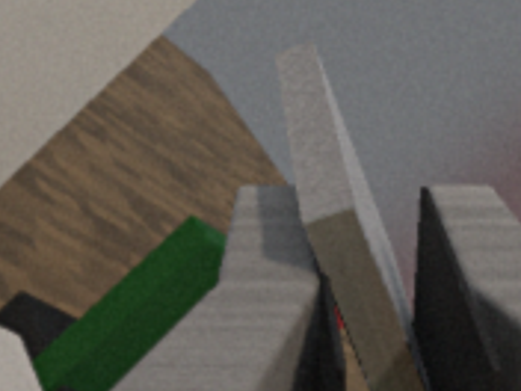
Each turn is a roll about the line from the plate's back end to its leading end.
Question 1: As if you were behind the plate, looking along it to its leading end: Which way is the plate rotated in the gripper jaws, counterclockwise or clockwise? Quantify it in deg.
21.3 degrees counterclockwise

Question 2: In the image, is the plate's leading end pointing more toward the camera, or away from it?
away

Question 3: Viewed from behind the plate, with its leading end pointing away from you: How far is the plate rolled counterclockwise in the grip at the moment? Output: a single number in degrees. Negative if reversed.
21.3

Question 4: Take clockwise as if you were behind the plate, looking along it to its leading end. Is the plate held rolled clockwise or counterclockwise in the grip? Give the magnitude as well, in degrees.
21.3 degrees counterclockwise
